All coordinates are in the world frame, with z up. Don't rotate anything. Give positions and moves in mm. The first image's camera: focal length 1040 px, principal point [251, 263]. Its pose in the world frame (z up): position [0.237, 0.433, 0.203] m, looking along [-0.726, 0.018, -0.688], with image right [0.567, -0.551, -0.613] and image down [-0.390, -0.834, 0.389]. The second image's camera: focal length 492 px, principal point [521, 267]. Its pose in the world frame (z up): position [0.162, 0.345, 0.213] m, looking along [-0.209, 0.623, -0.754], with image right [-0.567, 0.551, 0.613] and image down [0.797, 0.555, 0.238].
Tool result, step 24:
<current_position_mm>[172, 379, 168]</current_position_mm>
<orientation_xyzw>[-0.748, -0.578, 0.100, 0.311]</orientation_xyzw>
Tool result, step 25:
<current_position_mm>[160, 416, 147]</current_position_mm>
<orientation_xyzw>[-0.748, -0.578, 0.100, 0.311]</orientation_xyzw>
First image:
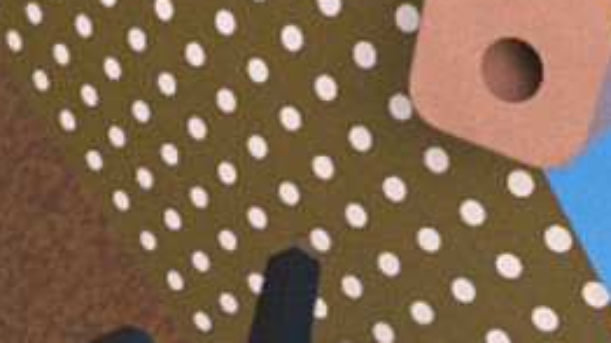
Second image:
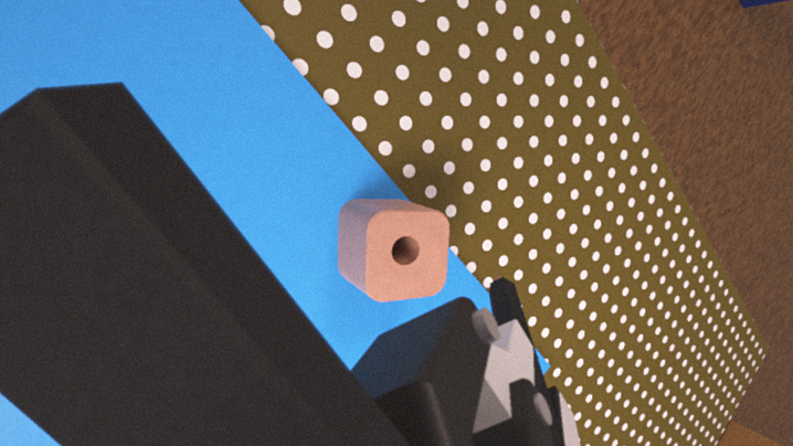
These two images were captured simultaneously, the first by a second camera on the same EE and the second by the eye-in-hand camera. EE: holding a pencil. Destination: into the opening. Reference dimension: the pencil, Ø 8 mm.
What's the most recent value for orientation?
[-0.748, -0.578, 0.100, 0.311]
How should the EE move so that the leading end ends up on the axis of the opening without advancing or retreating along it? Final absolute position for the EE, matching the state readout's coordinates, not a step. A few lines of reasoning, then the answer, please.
Now at [160, 416, 147]
Move by [5, 4, 0]
x: 160 + 5 = 165
y: 416 + 4 = 420
z: 147 + 0 = 147
Answer: [165, 420, 147]
